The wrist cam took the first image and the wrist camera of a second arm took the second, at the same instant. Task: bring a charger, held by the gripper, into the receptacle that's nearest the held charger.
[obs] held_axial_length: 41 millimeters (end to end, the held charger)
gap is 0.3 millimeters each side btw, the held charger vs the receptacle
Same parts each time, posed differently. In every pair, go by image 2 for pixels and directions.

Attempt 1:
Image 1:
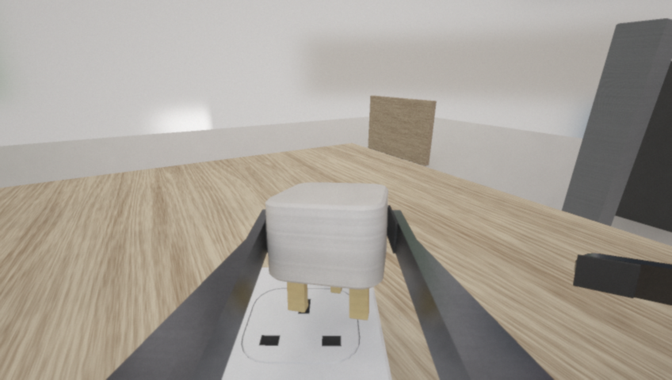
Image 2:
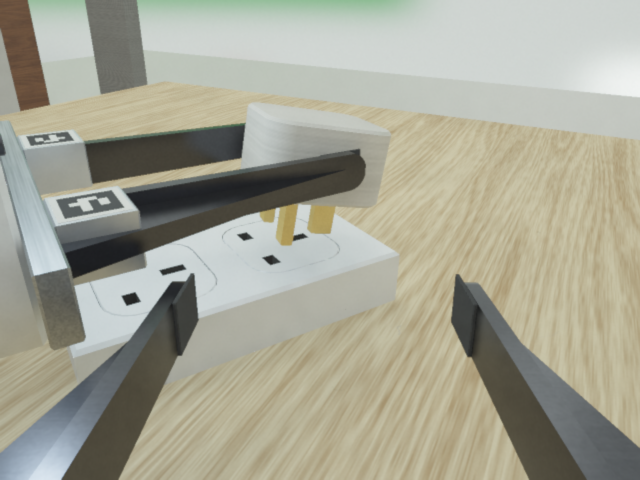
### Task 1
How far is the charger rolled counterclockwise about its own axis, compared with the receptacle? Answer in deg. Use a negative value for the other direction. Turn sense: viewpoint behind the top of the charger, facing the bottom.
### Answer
-13
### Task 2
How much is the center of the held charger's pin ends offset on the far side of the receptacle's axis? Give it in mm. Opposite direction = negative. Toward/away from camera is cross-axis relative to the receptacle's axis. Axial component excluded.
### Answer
-9.4
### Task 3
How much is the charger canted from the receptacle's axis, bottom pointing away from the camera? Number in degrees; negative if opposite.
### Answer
-6
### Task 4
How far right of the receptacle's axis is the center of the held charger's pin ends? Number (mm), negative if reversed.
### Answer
7.3
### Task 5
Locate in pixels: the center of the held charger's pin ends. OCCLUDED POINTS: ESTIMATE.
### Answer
(299, 231)
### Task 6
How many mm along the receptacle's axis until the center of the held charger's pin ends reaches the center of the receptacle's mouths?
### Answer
8.8 mm

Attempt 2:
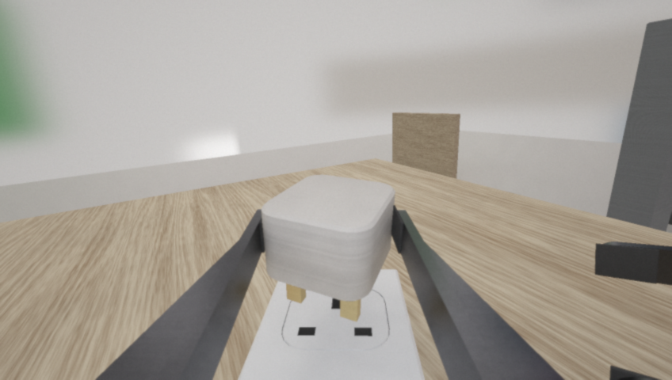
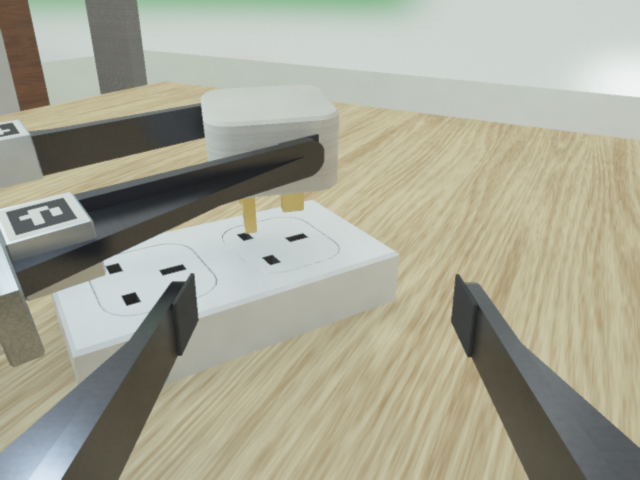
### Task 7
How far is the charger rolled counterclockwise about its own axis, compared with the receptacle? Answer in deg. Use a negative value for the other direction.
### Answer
-20
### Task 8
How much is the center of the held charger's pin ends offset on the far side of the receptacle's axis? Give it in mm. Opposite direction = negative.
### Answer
-0.7
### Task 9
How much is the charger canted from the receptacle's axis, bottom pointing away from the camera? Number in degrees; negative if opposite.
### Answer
5
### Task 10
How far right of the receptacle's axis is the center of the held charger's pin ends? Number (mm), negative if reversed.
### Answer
-2.5
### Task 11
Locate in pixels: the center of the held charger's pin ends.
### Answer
(272, 211)
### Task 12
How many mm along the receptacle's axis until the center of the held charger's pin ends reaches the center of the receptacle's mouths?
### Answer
13.0 mm

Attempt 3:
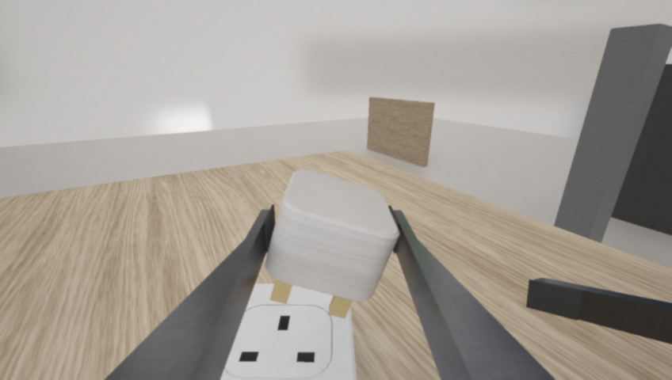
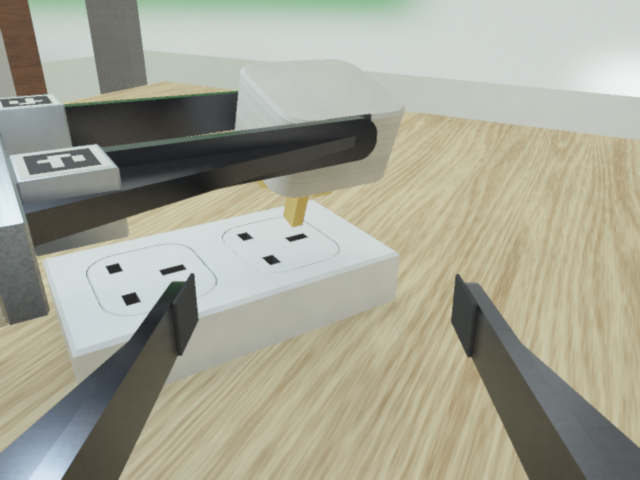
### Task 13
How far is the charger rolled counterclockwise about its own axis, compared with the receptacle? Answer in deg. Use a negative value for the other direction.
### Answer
0
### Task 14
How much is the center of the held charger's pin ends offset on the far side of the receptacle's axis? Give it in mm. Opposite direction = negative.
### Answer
-9.5
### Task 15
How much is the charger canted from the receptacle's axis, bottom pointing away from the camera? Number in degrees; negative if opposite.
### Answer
14
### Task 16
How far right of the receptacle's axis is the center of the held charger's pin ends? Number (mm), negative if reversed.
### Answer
7.8
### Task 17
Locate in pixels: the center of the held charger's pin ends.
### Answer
(301, 197)
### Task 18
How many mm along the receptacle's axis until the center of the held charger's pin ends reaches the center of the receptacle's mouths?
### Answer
22.3 mm

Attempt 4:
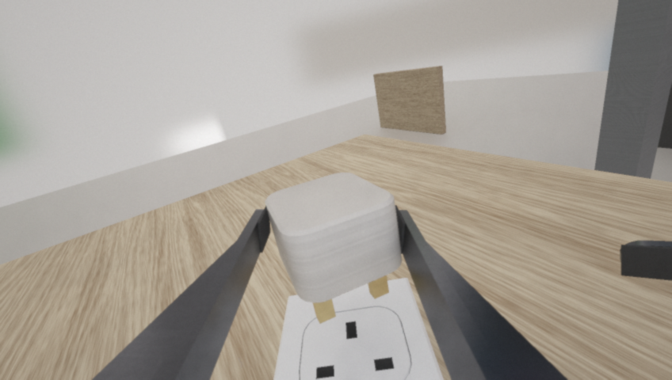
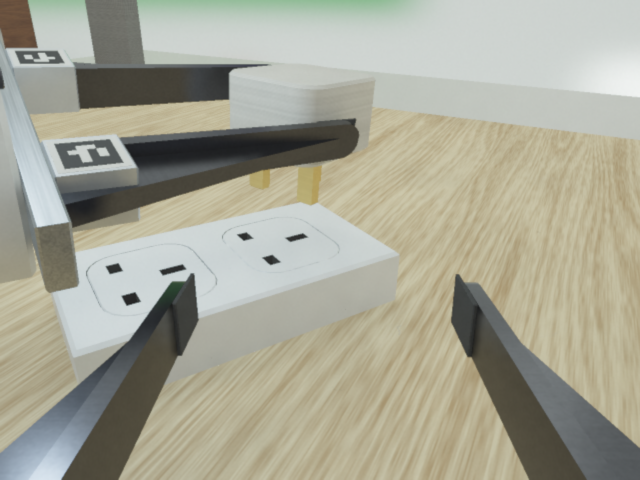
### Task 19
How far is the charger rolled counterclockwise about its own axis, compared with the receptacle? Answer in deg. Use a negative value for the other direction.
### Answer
22
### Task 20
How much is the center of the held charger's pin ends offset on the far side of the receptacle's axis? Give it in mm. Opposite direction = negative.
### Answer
3.6
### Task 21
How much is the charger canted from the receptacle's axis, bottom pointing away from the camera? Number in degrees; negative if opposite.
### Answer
-1
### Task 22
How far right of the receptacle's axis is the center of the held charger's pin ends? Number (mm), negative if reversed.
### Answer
7.3
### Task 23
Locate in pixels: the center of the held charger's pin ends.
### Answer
(298, 188)
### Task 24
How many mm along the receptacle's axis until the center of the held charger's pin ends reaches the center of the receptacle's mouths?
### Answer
20.7 mm
